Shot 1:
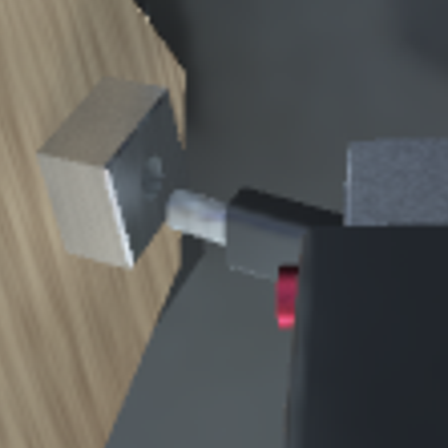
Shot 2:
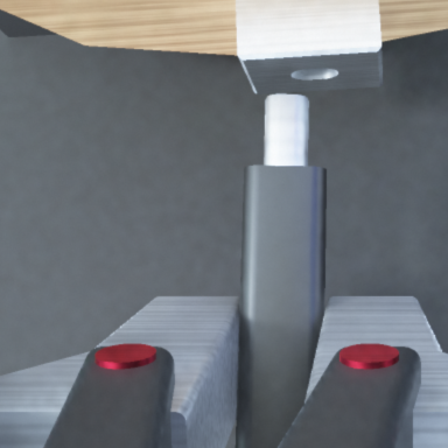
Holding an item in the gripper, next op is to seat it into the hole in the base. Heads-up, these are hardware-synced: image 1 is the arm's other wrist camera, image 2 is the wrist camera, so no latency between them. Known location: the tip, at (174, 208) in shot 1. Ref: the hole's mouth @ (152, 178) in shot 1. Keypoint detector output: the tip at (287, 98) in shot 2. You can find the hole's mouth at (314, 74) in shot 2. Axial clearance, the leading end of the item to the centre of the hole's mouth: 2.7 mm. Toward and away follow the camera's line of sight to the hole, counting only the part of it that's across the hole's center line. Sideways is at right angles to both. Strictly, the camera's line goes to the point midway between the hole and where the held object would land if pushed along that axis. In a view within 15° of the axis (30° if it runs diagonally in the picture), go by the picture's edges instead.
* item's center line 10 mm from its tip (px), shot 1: (257, 232)
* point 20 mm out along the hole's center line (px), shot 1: (319, 216)
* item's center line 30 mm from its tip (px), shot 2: (280, 396)
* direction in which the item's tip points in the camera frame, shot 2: [0.00, -0.98, 0.21]
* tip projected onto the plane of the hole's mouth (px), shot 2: (286, 73)
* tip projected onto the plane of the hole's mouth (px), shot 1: (153, 203)

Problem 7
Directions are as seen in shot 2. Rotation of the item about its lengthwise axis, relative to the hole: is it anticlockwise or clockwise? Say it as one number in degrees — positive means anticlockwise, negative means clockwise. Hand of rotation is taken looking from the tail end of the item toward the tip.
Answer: -5

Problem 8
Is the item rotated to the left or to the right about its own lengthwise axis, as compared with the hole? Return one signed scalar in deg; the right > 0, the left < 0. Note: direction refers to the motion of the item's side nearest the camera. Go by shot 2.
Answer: 5

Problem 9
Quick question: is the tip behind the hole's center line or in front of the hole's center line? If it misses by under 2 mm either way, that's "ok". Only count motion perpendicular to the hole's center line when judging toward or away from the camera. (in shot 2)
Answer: ok

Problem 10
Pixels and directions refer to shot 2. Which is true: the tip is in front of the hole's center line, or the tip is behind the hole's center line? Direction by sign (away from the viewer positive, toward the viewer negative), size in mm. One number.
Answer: -0.6

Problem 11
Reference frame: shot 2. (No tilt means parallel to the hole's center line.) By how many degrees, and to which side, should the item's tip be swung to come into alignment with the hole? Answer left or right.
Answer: 4 degrees, left

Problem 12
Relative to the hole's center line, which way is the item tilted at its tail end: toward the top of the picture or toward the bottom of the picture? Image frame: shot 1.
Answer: down

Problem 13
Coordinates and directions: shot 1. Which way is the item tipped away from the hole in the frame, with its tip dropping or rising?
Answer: rising
